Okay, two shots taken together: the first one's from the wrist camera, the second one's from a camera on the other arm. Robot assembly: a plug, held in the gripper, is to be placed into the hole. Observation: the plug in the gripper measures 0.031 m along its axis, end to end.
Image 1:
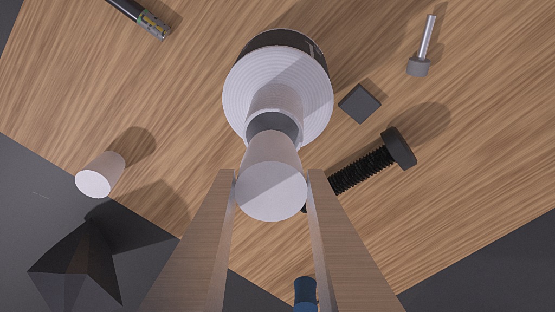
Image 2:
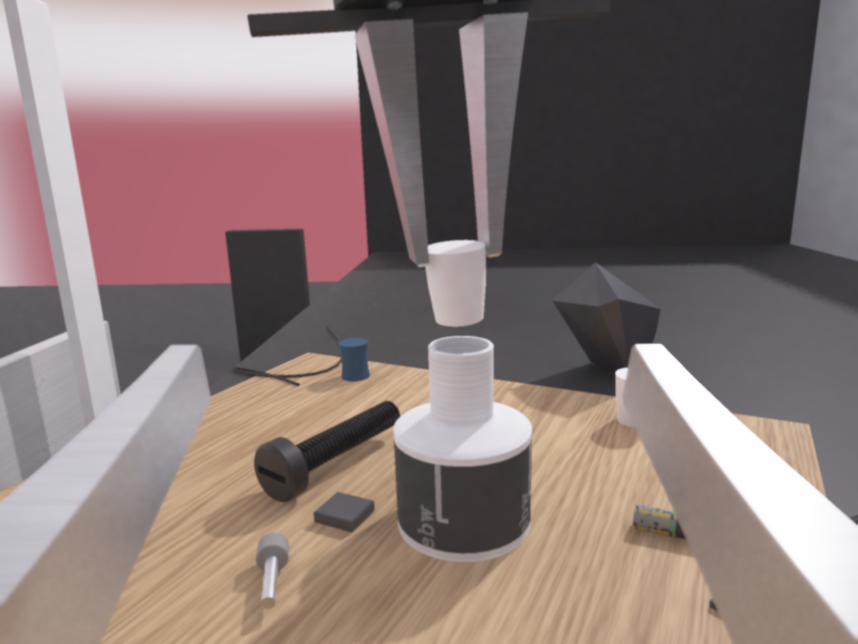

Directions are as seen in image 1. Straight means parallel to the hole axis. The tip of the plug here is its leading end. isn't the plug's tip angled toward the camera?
no

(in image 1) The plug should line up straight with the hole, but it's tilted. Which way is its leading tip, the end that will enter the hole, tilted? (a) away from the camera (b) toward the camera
a

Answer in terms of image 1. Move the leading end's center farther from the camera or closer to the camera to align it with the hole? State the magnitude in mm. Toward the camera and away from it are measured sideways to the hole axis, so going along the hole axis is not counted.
closer, 1 mm

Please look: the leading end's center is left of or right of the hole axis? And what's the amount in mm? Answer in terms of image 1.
0 mm
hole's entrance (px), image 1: (272, 136)
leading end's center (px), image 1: (271, 151)
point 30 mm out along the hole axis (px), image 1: (267, 174)
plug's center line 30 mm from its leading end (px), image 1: (271, 192)
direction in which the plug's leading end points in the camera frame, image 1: [-0.02, -0.48, 0.88]
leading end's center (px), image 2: (459, 318)
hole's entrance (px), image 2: (460, 344)
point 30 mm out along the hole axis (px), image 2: (459, 275)
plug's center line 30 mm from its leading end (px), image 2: (454, 248)
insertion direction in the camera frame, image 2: [0.03, 0.97, 0.25]
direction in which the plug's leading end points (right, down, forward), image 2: [0.09, 0.94, 0.32]
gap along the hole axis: 11 mm
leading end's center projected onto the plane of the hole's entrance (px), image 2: (459, 344)
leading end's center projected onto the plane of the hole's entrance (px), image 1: (272, 138)
